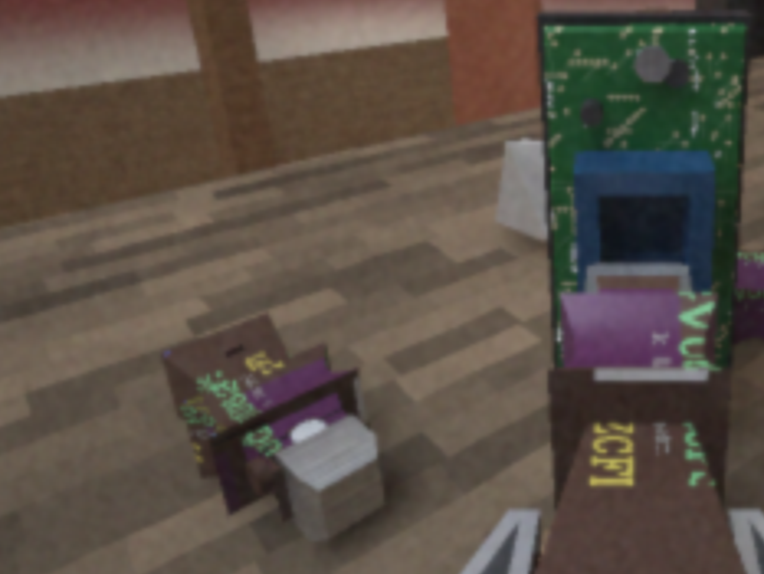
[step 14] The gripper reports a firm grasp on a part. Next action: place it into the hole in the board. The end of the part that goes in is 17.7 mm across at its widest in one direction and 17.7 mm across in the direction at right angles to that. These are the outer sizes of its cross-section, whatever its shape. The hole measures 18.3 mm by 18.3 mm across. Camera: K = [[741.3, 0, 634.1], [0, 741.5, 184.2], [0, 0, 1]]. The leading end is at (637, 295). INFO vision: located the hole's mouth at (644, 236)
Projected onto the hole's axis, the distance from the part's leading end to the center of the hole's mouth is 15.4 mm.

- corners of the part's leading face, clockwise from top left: (601, 264), (674, 264), (672, 325), (602, 325)
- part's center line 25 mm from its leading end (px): (638, 381)
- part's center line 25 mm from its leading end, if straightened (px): (644, 375)
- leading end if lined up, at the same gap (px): (648, 272)
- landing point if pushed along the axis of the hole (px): (634, 257)
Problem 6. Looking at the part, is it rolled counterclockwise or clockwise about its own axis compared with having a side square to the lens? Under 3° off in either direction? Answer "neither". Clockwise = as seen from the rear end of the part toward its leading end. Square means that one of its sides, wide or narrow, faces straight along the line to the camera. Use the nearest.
neither
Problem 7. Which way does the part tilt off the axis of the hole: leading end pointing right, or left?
right
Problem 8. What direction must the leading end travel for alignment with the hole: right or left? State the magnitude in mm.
2.3 mm right
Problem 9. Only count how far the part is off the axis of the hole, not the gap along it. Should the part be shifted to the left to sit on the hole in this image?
No
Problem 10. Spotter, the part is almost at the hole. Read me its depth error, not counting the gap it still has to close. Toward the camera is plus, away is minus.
-4.6 mm
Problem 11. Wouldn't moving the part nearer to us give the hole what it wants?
Yes
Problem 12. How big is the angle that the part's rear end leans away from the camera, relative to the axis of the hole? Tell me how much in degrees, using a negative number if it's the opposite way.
2
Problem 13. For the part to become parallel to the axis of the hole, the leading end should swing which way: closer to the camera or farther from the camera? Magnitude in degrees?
2° farther
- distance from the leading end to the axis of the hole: 5.1 mm
